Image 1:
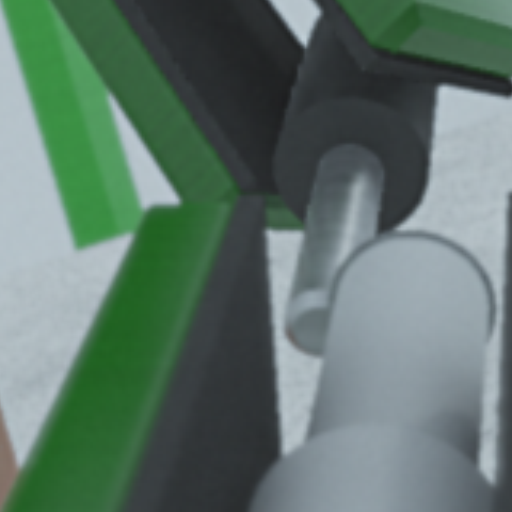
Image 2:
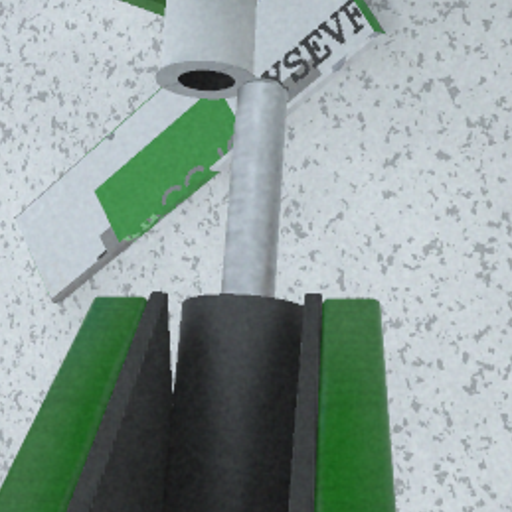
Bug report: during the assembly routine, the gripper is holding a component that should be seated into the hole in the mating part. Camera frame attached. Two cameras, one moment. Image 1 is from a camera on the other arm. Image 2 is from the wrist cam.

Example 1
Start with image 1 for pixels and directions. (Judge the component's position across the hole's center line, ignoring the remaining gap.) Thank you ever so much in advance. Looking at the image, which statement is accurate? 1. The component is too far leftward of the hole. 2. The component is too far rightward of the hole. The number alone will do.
1

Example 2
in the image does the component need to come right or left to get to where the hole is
right

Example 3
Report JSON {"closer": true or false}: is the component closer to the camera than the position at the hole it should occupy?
{"closer": false}

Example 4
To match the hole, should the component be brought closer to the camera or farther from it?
Closer

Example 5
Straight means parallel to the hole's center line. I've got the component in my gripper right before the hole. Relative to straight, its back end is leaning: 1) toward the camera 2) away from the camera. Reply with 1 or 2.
1

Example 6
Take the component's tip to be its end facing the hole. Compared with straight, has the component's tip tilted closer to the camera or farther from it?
Farther from the camera.

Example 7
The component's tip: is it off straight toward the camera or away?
Away, by 2°.
